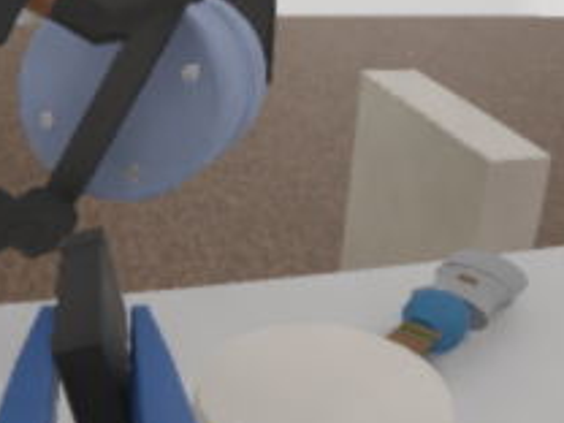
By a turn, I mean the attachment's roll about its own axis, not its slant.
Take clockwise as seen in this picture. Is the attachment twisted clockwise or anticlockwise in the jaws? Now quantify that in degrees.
anticlockwise, 15.0°
